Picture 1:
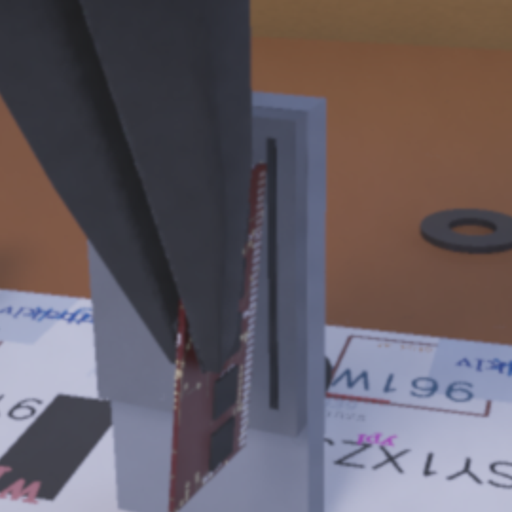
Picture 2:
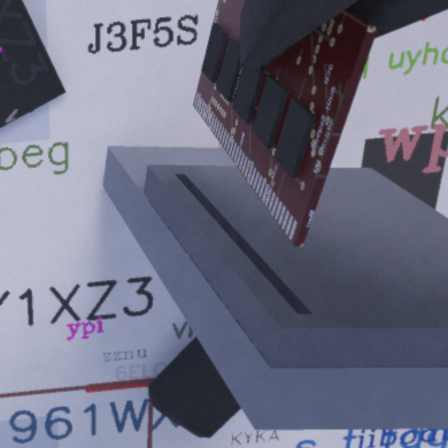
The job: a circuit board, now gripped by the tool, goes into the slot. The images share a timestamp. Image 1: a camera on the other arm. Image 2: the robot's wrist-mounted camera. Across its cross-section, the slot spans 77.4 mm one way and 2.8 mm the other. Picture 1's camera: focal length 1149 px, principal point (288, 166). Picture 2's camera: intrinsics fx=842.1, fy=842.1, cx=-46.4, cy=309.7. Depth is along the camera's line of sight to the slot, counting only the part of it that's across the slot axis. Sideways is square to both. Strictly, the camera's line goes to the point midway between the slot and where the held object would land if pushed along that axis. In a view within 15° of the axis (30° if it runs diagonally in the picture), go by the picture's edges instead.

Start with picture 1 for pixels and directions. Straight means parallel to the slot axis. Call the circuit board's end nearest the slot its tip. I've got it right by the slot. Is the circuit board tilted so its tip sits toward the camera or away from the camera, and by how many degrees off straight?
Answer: Tip away from the camera, 2°
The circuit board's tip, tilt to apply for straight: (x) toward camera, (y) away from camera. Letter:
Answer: x
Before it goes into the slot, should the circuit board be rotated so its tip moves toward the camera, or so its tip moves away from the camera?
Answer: It should be rotated so its tip moves toward the camera.
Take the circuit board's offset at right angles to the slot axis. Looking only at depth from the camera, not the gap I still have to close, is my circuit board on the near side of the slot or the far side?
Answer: It's on the far side.
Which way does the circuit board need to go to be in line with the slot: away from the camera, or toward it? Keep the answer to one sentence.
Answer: It needs to go toward the camera.
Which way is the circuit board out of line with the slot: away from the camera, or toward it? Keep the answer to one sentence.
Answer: It is out of line away from the camera.
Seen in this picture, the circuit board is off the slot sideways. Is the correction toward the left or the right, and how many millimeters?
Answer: Toward the left, 1.7 mm
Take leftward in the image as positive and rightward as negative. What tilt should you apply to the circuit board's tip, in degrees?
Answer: 5°
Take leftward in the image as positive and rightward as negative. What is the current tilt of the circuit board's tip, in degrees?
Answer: -5°
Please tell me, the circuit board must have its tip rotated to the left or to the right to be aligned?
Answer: To the left.
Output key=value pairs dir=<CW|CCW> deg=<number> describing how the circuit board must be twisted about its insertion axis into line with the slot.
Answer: dir=CCW deg=3
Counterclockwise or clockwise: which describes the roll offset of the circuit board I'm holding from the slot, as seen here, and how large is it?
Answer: Clockwise, 3°.
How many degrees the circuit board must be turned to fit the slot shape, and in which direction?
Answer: 3° counterclockwise
